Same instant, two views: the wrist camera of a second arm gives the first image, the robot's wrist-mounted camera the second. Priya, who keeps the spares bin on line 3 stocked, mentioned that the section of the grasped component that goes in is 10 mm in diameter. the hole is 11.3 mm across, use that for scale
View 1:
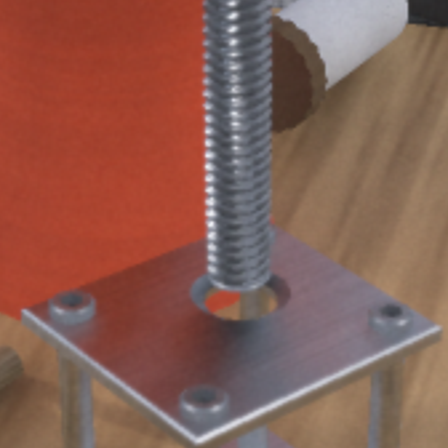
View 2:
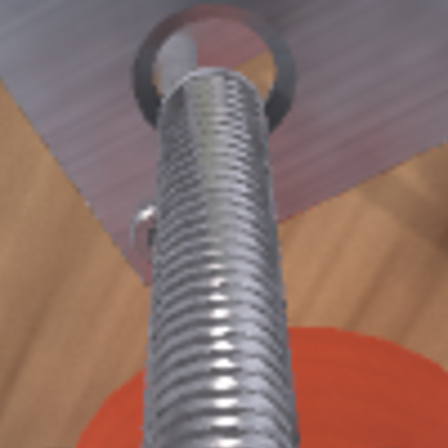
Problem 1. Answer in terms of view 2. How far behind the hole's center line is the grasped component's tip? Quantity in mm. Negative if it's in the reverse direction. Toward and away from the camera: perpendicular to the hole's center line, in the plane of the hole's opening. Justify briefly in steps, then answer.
View 2: tip at [213, 112], hole at [214, 80]
View 1: tip at [238, 276], hole at [240, 292]
Let g be the gap along the axis, d the offset away from view 2's camera, and s the offset to the right in view 2
s ≈ -0.1 mm
In view 2 it looks 3.0 mm out along the axis: 0.43 g + 0.9 d = 3.0
In view 1 it looks 2.5 mm out along the axis: 0.85 g + 0.52 d - 0.08 s = 2.5
Solving: g = 1.3 mm, d = 2.7 mm
Final answer: +2.7
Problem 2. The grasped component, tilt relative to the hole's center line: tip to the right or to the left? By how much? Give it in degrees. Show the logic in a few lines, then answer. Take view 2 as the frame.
Tip at [213, 112]
30 mm back along its center line: [216, 282]
If it were straight, that would be at [210, 295]
The difference has a component of 6.3 px to the right
At about 13.47 px/mm, that's 6.3 / 13.47 = 0.5 mm
Its back end leans asin(0.5 / 30) = 1° that way, so its tip points to the left
Final answer: 1° left
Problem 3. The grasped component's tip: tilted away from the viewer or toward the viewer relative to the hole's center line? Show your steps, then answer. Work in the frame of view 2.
If it were straight, the grasped component would be seen about 27° from end-on
It's seen about 25° from end-on
Its back end leans 27 - 25 = 2° toward the viewer, so its tip points away from the viewer
Final answer: away
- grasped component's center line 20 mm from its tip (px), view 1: [238, 163]
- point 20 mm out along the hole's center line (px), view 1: [241, 177]
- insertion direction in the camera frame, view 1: [-0.03, 0.85, 0.53]
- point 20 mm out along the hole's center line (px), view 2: [213, 188]
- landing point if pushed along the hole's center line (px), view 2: [213, 106]
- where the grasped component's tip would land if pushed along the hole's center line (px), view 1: [238, 283]
